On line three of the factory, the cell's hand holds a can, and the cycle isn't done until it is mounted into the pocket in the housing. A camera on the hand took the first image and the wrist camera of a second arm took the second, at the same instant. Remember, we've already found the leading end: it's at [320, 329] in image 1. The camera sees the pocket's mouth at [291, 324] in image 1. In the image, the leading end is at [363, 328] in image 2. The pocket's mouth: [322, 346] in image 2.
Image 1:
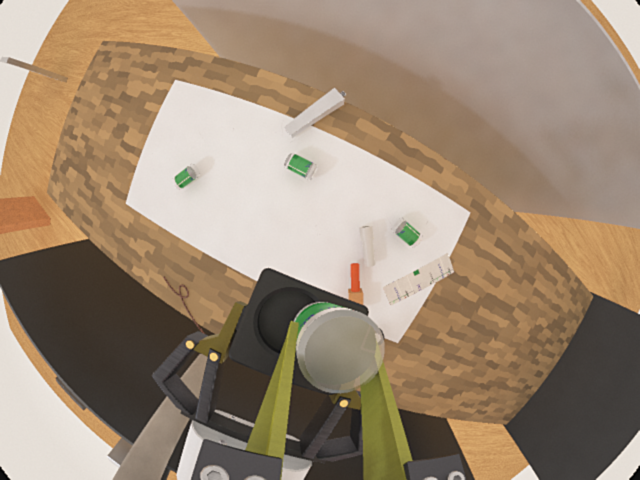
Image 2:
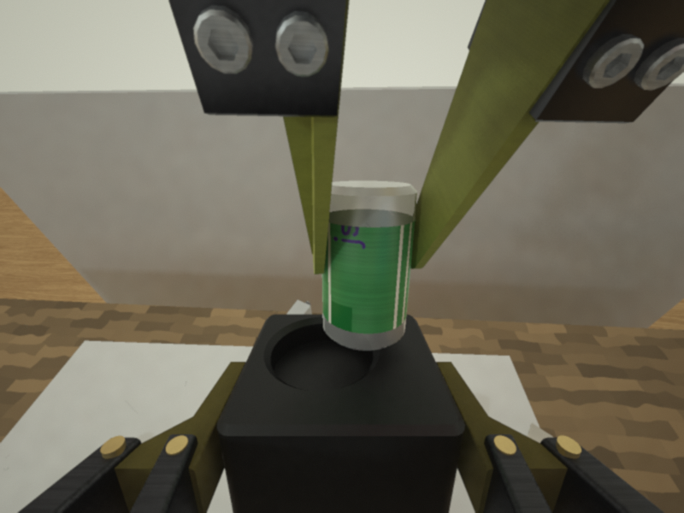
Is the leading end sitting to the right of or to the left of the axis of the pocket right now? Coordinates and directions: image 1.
Right
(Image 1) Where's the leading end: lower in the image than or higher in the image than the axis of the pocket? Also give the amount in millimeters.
Lower, 2.0 mm
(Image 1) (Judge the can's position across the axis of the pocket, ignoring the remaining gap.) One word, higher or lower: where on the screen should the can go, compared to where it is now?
higher
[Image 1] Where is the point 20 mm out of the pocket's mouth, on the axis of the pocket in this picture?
[292, 330]
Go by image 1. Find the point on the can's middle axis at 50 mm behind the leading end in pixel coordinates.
[344, 354]
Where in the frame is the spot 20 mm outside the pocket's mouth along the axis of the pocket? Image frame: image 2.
[321, 295]
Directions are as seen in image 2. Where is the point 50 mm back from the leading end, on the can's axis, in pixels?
[368, 184]
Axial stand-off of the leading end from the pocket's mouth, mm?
5.2 mm
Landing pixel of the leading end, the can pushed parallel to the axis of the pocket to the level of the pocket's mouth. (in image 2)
[363, 340]
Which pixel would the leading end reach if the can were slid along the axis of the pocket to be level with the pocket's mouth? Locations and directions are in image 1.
[319, 328]
